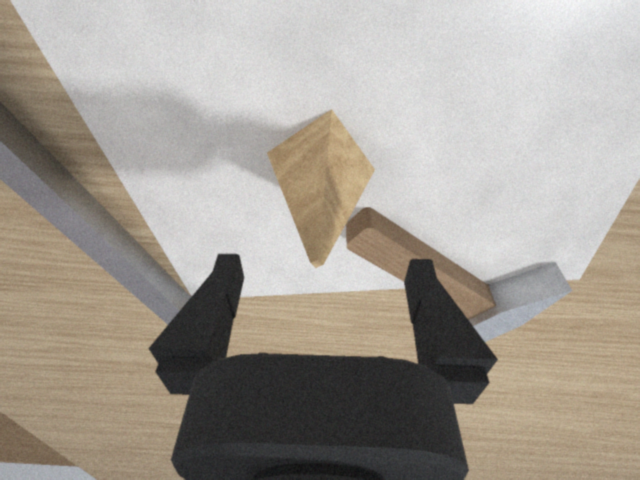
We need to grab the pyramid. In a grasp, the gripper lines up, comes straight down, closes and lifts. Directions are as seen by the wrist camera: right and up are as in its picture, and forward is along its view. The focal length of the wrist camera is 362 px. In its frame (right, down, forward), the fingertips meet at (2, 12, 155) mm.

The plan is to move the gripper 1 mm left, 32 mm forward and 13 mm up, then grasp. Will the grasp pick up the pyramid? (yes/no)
yes

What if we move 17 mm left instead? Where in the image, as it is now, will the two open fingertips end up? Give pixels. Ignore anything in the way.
(201, 266) and (365, 271)

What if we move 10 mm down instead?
(242, 288) and (406, 293)
